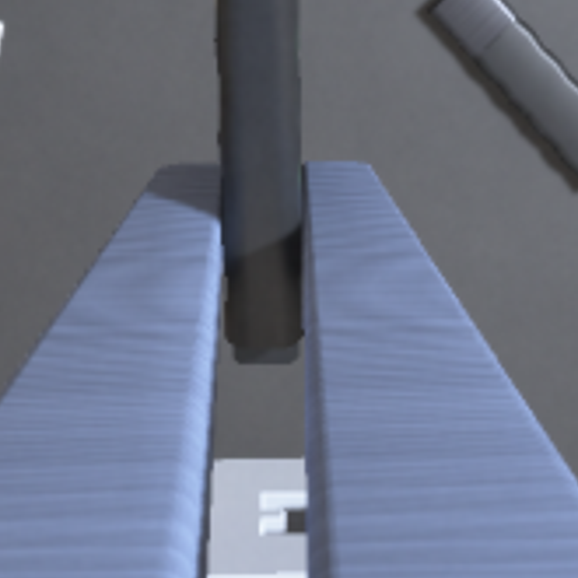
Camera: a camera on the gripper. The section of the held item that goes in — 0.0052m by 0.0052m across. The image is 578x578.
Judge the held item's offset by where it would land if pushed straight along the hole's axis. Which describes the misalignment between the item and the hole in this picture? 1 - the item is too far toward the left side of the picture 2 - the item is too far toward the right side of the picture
1
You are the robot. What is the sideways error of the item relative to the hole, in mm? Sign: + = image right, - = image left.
-2 mm
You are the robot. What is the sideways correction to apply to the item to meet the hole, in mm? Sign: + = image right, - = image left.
+2 mm
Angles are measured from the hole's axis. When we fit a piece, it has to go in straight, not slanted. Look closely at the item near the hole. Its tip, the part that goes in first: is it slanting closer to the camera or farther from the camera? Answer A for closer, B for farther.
B
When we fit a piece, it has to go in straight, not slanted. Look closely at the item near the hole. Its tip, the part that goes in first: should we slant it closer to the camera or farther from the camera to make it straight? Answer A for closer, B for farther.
A
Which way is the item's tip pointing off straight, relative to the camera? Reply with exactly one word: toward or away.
away
